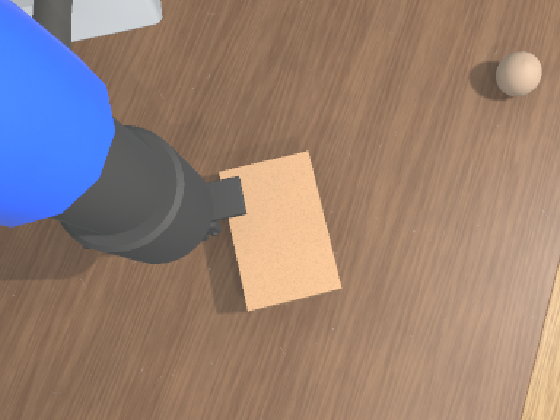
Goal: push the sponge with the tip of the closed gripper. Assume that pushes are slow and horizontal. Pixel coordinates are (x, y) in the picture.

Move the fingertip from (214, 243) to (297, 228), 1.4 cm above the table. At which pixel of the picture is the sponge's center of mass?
(281, 231)

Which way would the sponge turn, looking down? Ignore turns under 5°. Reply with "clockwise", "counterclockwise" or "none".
none
